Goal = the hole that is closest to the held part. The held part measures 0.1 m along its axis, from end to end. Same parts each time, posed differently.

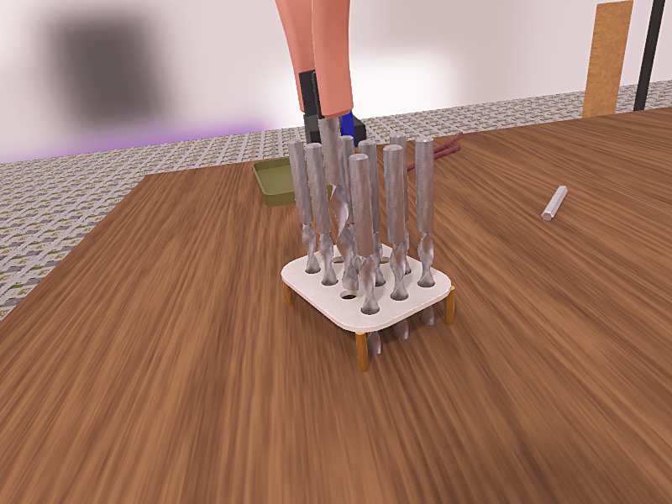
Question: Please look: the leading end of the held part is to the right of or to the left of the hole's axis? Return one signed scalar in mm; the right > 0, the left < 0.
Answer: +1.5

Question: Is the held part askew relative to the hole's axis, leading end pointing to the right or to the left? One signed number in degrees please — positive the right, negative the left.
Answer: +1.6

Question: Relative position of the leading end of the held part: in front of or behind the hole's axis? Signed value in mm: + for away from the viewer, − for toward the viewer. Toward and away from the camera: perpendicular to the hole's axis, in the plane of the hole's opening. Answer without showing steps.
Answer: -8.8

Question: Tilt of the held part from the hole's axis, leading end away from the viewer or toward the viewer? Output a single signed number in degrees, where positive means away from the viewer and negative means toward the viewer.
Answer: +3.4
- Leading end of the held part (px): (351, 288)
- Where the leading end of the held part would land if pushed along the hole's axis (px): (352, 303)
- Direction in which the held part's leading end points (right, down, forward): [0.13, 0.87, 0.48]

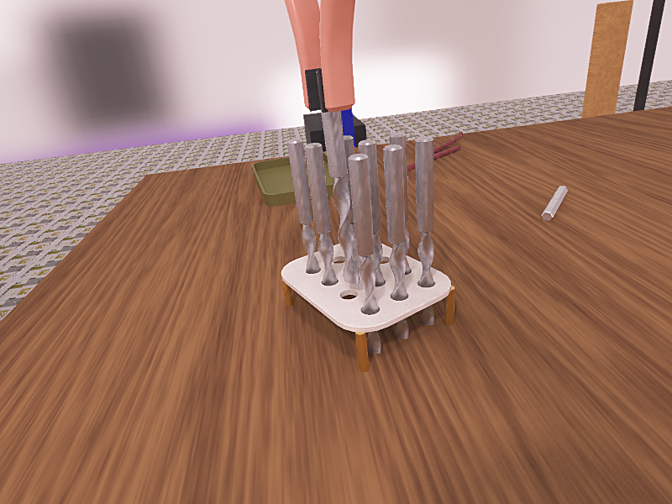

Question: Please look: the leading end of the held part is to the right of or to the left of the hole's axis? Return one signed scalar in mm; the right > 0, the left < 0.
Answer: +2.2

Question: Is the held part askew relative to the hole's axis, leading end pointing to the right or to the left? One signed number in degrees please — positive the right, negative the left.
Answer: +1.2

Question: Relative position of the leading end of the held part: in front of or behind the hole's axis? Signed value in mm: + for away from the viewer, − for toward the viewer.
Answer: -1.5

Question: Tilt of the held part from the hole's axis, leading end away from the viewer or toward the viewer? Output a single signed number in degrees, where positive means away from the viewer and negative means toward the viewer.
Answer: -0.6
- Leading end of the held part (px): (351, 281)
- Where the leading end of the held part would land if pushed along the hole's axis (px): (353, 295)
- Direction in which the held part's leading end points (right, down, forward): [0.12, 0.90, 0.42]
